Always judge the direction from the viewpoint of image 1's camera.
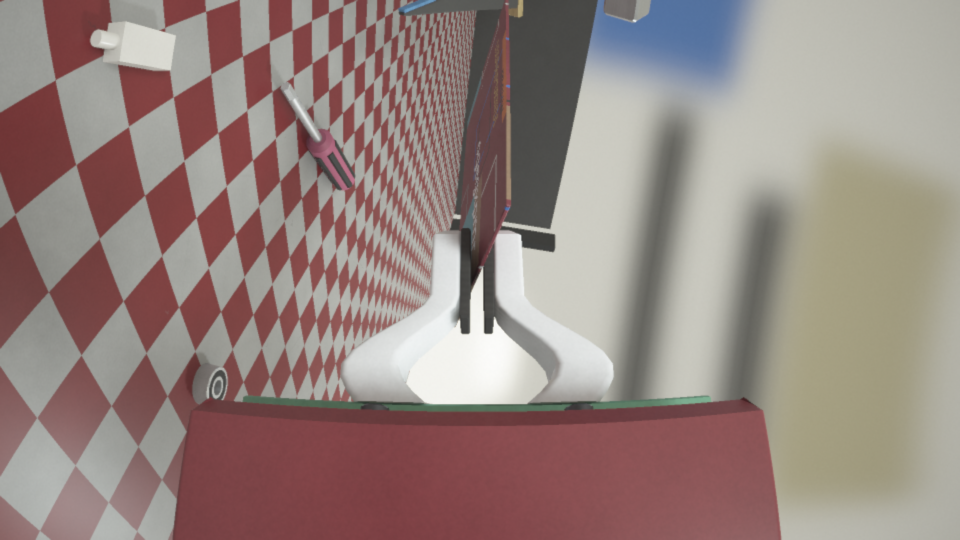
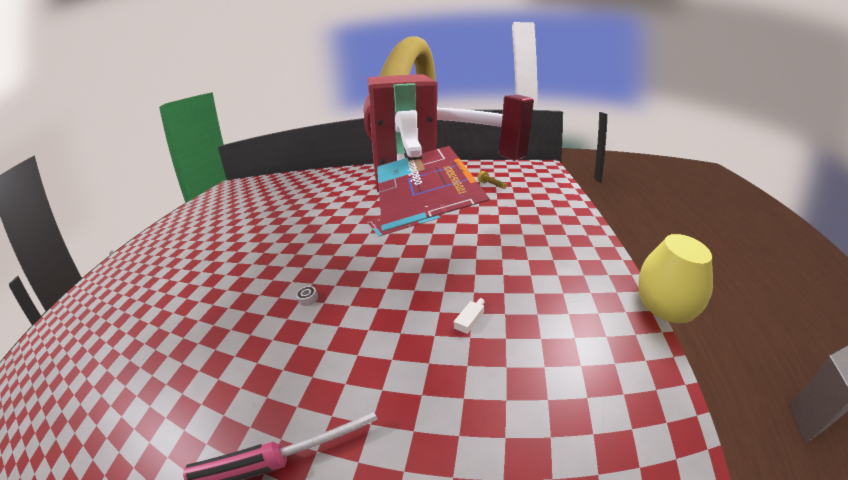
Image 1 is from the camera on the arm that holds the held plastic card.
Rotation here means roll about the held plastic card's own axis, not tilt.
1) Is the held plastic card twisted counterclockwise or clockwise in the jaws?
Clockwise
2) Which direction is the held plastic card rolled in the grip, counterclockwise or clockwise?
Clockwise
